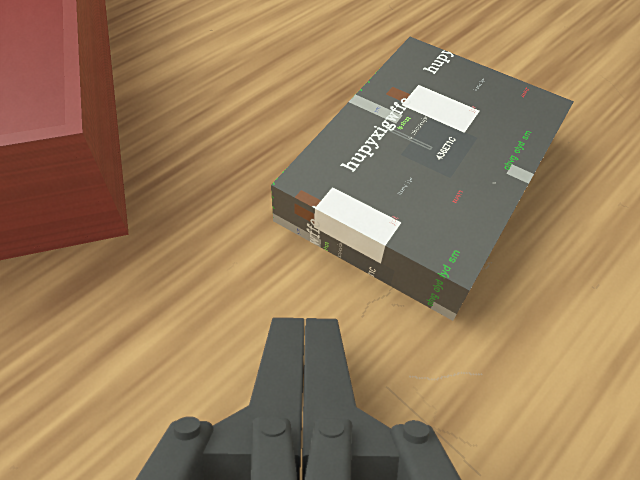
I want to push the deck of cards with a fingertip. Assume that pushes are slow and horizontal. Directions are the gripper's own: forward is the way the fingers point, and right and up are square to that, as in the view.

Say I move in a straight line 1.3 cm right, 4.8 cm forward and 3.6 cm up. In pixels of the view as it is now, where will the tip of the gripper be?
(348, 171)

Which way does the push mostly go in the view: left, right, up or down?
up

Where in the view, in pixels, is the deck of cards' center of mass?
(428, 159)

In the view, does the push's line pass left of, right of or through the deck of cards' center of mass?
Left of it

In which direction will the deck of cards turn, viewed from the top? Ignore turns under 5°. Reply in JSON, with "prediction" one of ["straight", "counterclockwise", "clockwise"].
{"prediction": "clockwise"}
